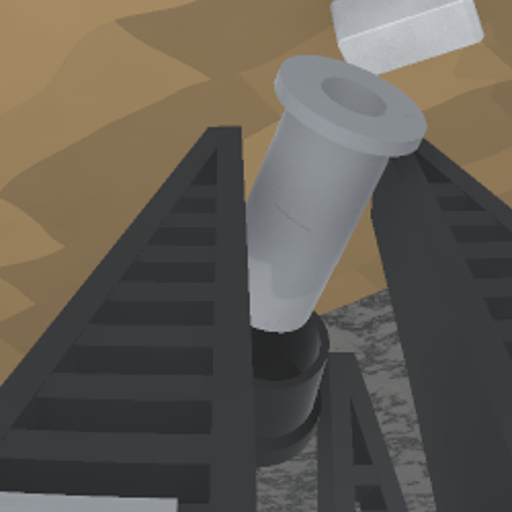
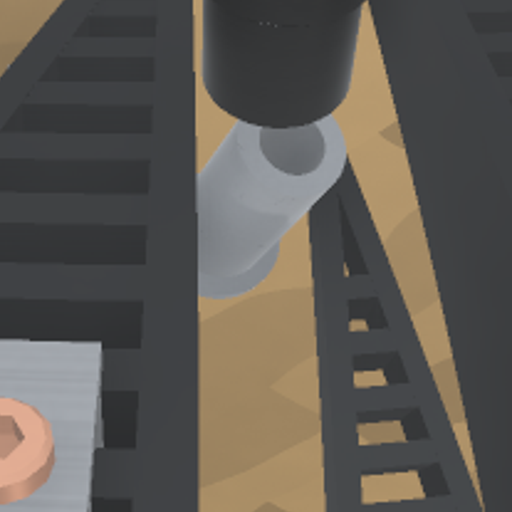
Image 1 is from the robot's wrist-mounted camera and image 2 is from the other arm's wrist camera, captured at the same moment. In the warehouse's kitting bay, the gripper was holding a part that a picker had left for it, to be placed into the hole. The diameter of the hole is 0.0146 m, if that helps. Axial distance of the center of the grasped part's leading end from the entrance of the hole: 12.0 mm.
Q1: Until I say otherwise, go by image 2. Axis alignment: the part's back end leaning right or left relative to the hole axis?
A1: left
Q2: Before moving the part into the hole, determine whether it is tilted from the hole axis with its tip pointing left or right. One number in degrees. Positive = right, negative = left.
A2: 17.3
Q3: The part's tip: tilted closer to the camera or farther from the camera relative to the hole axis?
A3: closer
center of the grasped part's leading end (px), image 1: [262, 295]
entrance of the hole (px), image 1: [271, 339]
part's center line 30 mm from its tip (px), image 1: [346, 114]
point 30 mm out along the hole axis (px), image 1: [297, 206]
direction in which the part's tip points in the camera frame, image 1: [-0.29, 0.82, 0.49]
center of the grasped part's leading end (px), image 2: [292, 142]
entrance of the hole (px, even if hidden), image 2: [276, 71]
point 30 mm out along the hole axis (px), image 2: [261, 223]
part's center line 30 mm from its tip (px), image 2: [219, 230]
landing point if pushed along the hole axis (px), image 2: [300, 76]
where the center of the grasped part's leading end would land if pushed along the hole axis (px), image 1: [254, 343]
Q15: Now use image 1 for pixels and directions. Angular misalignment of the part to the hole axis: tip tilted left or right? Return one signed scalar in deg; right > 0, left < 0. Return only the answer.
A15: -12.6
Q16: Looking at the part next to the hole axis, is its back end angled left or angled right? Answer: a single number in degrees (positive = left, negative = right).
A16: -12.6
